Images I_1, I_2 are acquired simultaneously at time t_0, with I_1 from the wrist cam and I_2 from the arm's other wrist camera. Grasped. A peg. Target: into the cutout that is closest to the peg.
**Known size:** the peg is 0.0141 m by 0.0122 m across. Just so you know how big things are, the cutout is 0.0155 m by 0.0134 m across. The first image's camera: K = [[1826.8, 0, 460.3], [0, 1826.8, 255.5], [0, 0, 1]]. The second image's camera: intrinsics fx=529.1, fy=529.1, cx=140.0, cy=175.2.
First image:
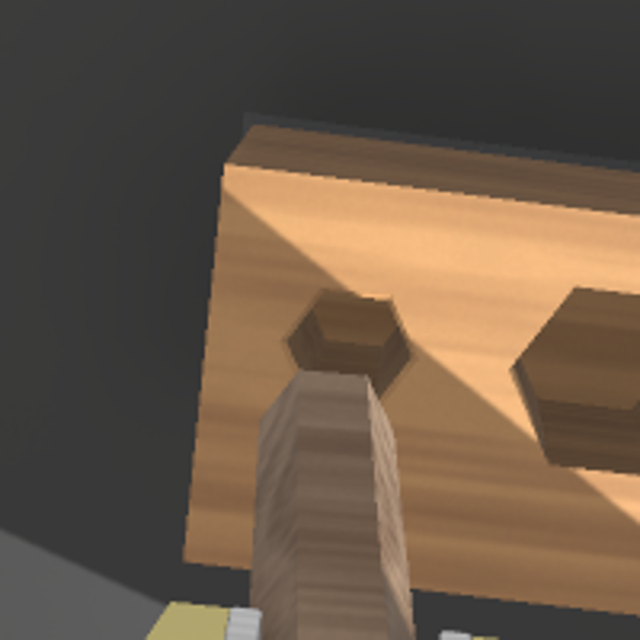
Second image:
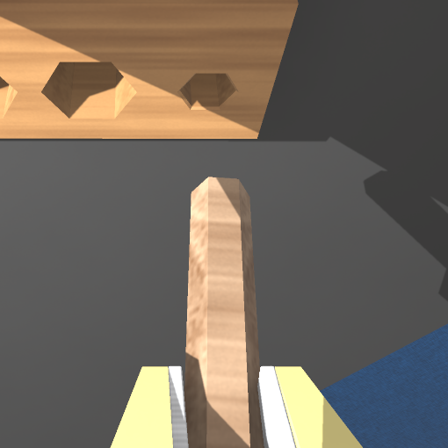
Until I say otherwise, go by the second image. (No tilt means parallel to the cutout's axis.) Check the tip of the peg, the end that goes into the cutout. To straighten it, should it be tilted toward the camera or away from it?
Toward the camera
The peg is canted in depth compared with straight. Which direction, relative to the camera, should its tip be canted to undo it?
Toward the camera
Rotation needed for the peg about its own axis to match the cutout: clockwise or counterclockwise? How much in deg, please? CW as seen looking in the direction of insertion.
0°
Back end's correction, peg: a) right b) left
a
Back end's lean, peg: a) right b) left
b
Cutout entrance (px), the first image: (348, 350)
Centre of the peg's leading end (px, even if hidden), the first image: (326, 422)
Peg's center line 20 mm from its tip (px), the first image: (329, 514)
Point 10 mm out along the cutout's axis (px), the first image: (344, 373)
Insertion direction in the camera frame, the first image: [-0.01, -0.21, 0.98]
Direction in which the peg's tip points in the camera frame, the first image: [-0.08, -0.35, 0.93]
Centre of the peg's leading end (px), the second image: (220, 191)
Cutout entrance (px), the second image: (208, 92)
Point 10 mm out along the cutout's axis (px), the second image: (210, 120)
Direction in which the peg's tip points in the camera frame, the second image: [0.09, -0.75, 0.66]
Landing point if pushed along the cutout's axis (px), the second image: (210, 94)
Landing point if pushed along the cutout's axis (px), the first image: (342, 344)
